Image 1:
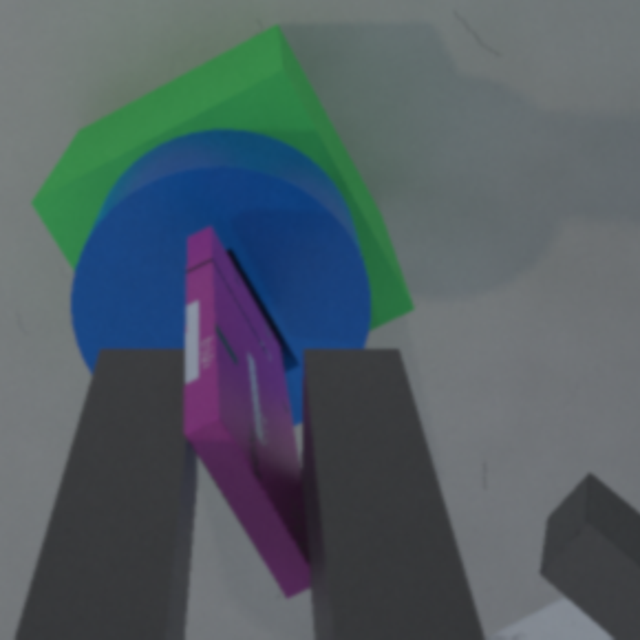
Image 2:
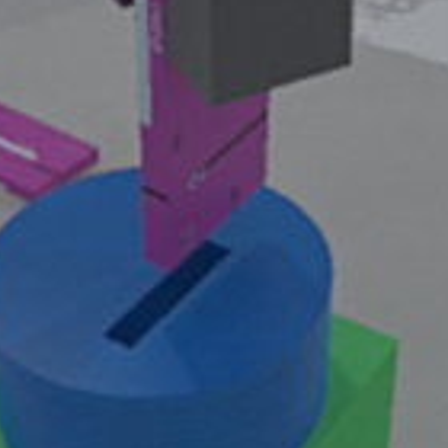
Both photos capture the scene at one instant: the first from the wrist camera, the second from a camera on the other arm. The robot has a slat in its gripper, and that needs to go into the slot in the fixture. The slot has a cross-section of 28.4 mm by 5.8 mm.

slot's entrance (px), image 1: (253, 314)
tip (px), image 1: (234, 292)
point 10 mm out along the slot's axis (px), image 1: (253, 338)
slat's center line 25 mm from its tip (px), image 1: (240, 360)
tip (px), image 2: (208, 219)
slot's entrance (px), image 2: (170, 291)
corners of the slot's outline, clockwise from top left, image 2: (101, 335), (205, 238), (233, 250), (131, 349)
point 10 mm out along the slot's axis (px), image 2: (167, 243)
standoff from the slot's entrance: 9 mm
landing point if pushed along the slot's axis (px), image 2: (209, 261)
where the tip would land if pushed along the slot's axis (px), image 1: (235, 271)

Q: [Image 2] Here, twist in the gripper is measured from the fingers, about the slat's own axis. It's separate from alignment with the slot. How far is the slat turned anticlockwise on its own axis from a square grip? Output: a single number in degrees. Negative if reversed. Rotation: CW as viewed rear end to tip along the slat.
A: 28

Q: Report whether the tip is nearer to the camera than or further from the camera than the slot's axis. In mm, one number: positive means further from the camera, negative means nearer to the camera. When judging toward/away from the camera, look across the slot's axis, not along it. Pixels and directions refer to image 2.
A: 7

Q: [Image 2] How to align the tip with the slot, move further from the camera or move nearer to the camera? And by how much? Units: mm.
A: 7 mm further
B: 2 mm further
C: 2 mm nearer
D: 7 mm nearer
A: D

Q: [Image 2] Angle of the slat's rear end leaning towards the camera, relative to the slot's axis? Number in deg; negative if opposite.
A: 3

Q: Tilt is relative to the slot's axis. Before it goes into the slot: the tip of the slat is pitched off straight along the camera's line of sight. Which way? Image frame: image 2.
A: Away from the lens

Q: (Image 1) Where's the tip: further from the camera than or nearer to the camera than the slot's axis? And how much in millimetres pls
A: 9 mm nearer

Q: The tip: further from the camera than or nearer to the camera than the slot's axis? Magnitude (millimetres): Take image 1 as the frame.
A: 9 mm nearer

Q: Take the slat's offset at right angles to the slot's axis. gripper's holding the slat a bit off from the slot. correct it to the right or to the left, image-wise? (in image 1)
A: to the right

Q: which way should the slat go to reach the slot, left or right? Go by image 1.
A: right
